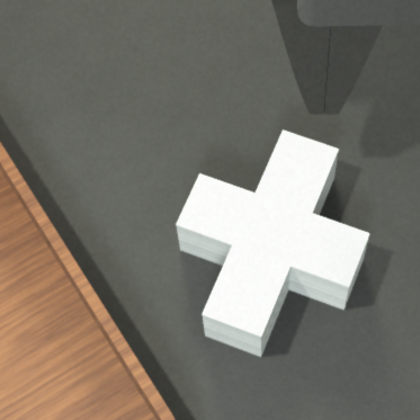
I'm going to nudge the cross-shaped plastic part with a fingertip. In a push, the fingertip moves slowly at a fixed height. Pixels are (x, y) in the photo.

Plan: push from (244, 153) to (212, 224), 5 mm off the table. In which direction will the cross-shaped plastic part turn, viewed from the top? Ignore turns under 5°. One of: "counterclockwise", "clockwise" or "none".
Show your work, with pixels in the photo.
In the photo, it goes mostly down.
The center of mass is at (272, 242). Projected to the push's height, it's at (271, 249).
The push's line passes left of the center of mass.
Pushing down, left of the center of mass, turns it counterclockwise.
Answer: counterclockwise
